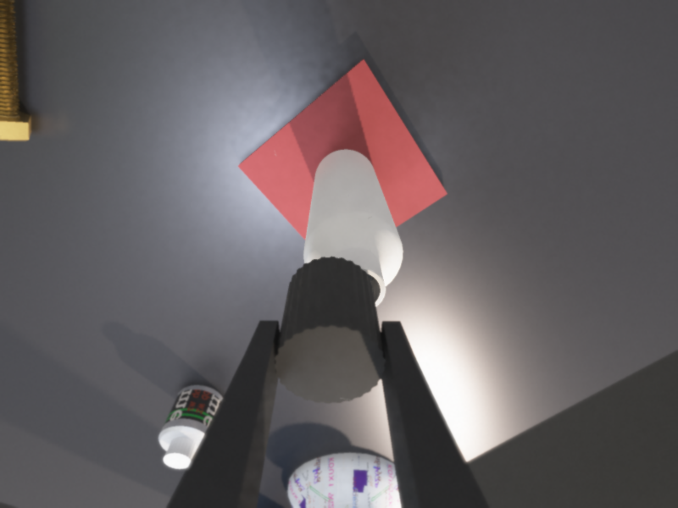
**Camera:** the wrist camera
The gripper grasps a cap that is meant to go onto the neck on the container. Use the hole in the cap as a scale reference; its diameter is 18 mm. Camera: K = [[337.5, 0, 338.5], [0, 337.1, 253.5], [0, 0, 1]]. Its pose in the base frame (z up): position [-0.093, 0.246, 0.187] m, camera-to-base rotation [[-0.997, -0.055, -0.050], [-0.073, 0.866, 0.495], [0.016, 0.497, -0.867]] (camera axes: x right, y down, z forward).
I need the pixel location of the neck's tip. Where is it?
(356,291)
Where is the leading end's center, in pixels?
(330,292)
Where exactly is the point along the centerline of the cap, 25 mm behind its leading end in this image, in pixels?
(330,361)
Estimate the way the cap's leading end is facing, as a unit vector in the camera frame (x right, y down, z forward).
[-0.02, -0.50, 0.86]
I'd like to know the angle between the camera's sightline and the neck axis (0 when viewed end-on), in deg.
36°
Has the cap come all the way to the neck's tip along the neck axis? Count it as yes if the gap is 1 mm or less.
Yes
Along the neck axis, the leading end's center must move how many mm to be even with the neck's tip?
0 mm
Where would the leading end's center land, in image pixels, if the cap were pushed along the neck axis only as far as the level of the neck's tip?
(330,291)
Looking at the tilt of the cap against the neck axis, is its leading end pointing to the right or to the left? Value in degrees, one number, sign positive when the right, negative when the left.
0
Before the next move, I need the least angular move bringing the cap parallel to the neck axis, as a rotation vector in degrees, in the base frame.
[0, 0, 0]
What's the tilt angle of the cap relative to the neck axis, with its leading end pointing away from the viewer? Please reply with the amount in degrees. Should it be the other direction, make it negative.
0
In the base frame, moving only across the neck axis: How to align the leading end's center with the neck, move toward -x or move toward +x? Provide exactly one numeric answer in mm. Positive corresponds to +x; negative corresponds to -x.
-7
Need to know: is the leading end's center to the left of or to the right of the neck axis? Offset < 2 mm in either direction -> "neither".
Left
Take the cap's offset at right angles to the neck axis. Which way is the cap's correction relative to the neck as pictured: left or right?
Right
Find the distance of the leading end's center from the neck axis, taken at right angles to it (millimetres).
7 mm
